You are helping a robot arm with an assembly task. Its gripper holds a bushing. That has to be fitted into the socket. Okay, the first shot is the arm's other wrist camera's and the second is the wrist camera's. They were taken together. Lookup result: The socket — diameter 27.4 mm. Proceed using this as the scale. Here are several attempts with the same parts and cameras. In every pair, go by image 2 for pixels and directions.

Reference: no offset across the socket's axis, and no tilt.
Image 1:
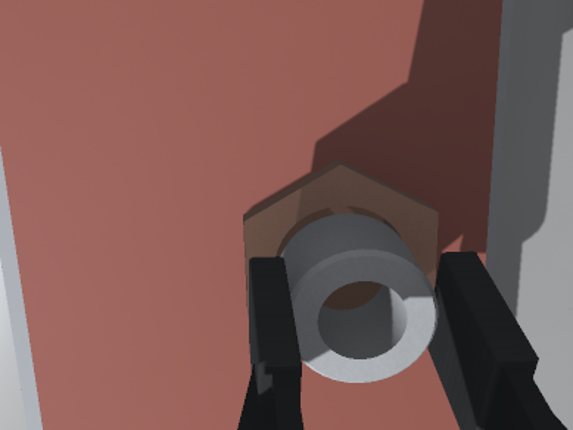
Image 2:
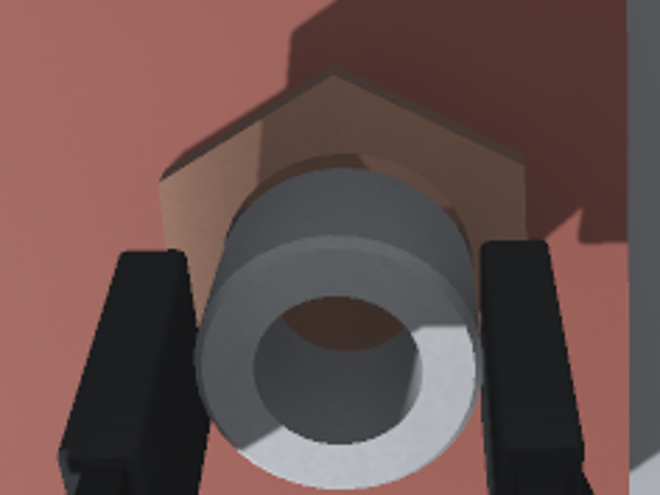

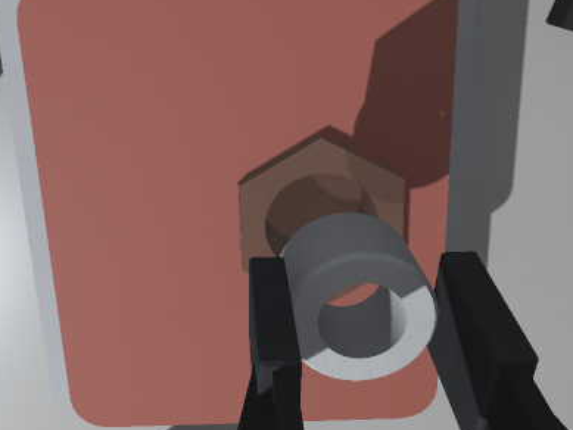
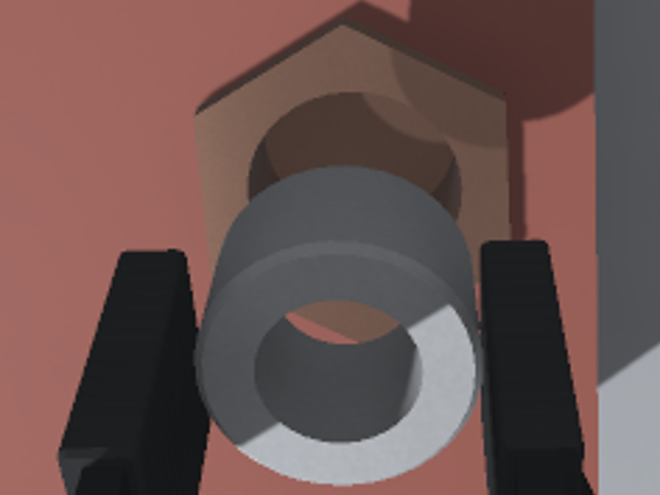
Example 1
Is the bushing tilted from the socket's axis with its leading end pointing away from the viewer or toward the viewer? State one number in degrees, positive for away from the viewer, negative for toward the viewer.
-2
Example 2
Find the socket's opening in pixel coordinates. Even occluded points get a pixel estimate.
(354, 191)

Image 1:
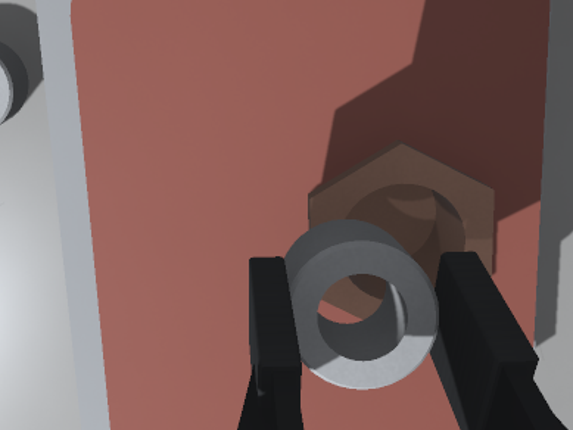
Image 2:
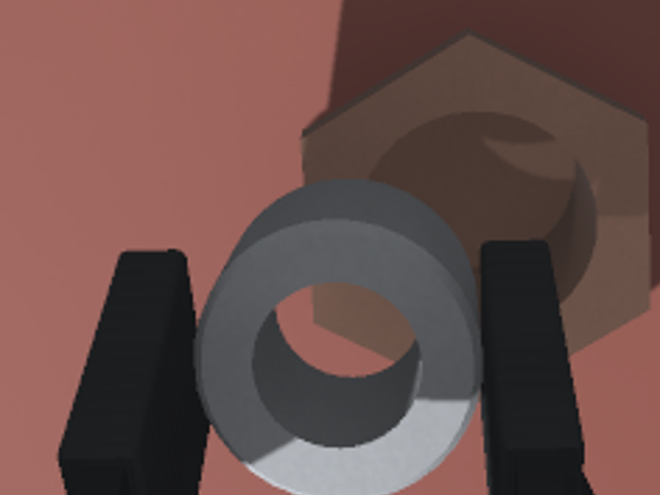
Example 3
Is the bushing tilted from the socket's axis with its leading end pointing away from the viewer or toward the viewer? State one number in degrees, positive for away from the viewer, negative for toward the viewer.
7
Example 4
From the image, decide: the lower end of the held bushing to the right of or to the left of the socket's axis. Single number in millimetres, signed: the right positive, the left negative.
-14.2
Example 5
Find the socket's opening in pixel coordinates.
(477, 225)

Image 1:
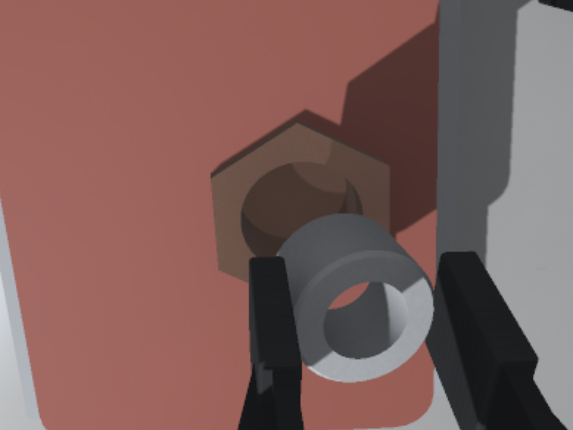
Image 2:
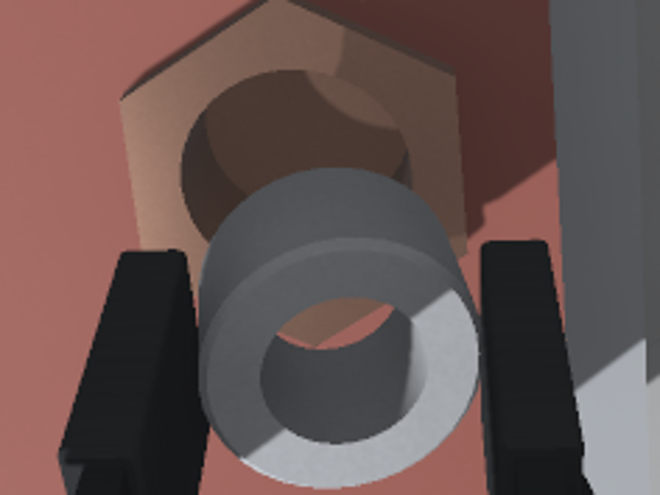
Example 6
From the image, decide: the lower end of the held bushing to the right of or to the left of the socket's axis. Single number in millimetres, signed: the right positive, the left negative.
5.4
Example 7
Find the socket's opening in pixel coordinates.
(296, 178)
